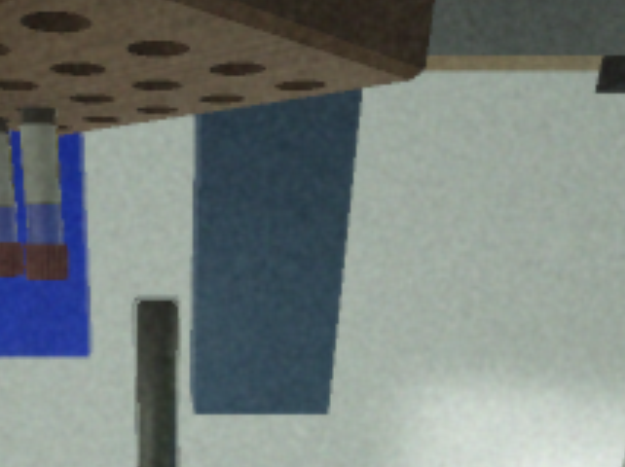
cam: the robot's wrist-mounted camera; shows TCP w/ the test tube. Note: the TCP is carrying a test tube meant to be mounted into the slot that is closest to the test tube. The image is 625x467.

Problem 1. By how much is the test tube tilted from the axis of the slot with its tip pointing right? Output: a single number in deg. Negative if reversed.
0
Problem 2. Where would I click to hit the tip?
[157, 297]
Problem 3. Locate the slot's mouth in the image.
[158, 48]
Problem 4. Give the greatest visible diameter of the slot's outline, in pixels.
64 px
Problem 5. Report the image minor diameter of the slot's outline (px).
16 px
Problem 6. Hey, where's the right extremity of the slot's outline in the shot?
[189, 48]
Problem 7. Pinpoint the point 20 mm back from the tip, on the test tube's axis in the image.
[157, 403]
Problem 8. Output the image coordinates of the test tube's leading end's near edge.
[157, 299]
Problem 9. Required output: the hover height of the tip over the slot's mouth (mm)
38.6 mm
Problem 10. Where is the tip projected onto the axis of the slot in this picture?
[157, 297]
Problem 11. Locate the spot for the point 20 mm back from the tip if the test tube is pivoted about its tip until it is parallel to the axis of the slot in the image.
[157, 403]
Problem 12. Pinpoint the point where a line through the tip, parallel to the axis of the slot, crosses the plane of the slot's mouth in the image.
[157, 48]
